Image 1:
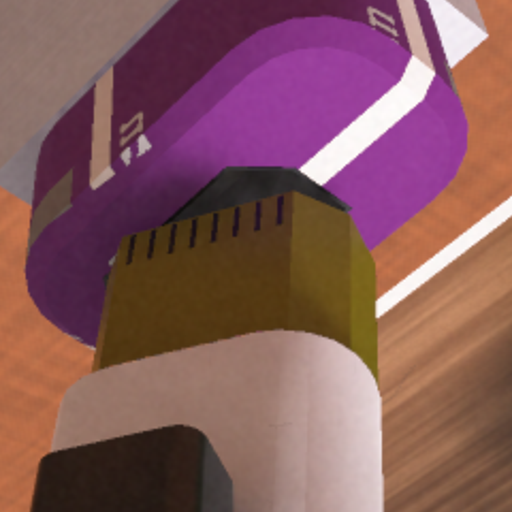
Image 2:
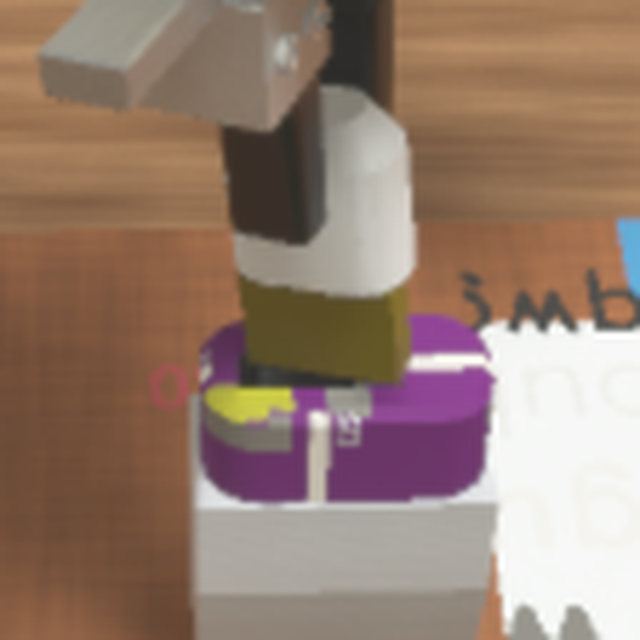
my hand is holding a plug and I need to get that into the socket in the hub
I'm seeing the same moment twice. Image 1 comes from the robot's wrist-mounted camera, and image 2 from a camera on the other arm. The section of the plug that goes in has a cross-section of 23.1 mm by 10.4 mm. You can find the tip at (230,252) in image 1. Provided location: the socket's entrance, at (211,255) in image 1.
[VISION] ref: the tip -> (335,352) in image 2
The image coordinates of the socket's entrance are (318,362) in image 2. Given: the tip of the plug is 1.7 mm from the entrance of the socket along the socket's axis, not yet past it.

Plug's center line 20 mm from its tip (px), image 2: (322,242)
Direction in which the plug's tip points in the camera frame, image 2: [0.16, 0.76, 0.63]
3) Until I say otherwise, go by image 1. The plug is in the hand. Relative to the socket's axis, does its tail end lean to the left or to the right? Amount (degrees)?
Left, 7 degrees
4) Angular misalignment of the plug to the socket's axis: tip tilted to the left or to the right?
Right
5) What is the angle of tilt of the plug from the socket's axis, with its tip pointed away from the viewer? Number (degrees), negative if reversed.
-4
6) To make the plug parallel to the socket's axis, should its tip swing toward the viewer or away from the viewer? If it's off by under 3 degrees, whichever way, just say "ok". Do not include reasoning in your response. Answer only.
Away
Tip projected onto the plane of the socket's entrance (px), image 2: (334,361)
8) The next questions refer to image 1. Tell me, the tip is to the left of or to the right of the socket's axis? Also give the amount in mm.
Right, 1.7 mm
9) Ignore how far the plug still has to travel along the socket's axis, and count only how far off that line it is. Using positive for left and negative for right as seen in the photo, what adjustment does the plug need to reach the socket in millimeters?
+1.7 mm
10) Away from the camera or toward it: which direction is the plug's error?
Toward the camera.
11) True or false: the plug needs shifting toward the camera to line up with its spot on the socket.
False
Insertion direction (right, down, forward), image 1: [-0.01, -0.56, 0.83]
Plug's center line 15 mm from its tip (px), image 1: (218,387)
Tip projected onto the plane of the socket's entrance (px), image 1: (229,240)
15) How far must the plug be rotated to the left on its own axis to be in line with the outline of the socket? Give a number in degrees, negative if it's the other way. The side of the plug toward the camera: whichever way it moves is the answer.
24
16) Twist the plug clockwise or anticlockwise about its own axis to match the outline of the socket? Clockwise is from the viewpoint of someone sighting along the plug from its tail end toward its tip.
Anticlockwise
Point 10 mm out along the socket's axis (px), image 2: (320,309)
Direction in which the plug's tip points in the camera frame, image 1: [0.10, -0.62, 0.78]
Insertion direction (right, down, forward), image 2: [0.04, 0.74, 0.67]
